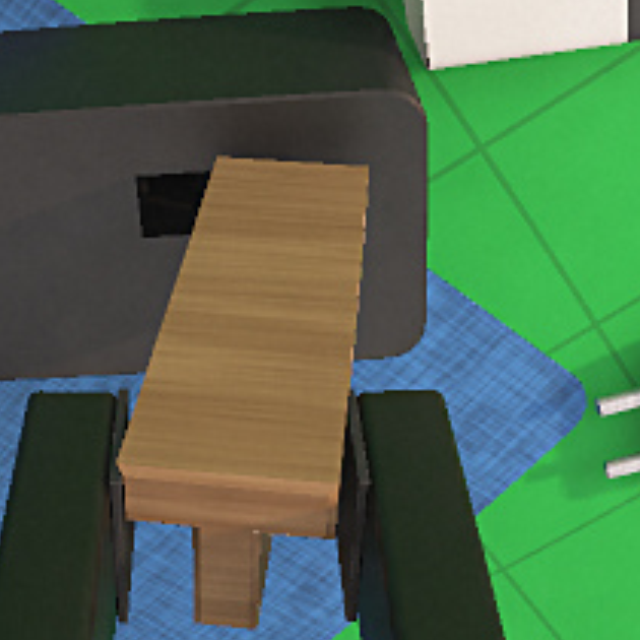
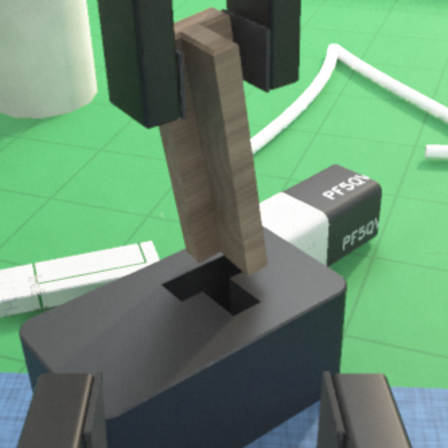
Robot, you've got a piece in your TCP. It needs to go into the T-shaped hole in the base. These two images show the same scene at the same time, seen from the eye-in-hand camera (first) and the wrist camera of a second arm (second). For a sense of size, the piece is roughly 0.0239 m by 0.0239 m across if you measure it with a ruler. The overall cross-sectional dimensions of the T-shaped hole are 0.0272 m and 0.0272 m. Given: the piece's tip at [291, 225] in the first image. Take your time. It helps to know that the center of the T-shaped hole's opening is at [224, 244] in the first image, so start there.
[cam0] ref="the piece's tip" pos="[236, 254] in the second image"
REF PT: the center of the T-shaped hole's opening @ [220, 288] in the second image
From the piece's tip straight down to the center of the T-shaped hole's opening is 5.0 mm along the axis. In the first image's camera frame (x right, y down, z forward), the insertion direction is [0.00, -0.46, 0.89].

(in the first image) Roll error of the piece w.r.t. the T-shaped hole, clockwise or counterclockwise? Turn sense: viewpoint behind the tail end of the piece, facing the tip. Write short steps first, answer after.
Across its tip, its midline runs from [223, 220] to [359, 230]
Matched to the T-shaped hole, that would run from [224, 224] to [359, 226]
So it's rolled about 4° clockwise
Answer: clockwise
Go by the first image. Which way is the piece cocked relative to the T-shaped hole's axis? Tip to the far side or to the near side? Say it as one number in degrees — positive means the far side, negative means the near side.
-1
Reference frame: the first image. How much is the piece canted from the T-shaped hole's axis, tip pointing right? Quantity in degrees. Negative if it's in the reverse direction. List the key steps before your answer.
Tip at [291, 225]
50 mm back along its center line: [254, 414]
If it were straight, that would be at [312, 409]
The difference has a component of 58.1 px left
At about 7.84 px/mm, that's 58.1 / 7.84 = 7.4 mm
Its tail end leans asin(7.4 / 50) = 9° that way, so its tip points right
Answer: 9
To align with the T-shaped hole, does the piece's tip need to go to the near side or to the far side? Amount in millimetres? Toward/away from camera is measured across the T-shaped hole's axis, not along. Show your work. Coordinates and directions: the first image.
The first image: tip at [291, 225], T-shaped hole at [224, 244]
The second image: tip at [236, 254], T-shaped hole at [220, 288]
Let g be the gap along the axis, d the offset away from the first image's camera, and s the offset to the right in the first image
s ≈ 11.1 mm
In the first image it looks -2.8 mm out along the axis: 0.48 g + 0.87 d - 0.05 s = -2.8
In the second image it looks 10.7 mm out along the axis: 0.79 g - 0.49 d + 0.36 s = 10.7
Solving: g = 5.1 mm, d = -5.4 mm
Answer: far side, 5.4 mm
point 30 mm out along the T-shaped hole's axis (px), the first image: [226, 342]
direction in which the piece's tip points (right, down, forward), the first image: [0.15, -0.48, 0.87]
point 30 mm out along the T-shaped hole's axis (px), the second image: [217, 207]
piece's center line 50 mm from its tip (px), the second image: [214, 121]
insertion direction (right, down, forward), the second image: [0.05, 0.81, 0.58]
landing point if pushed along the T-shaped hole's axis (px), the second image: [237, 267]
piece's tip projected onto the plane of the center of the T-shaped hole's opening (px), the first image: [289, 211]
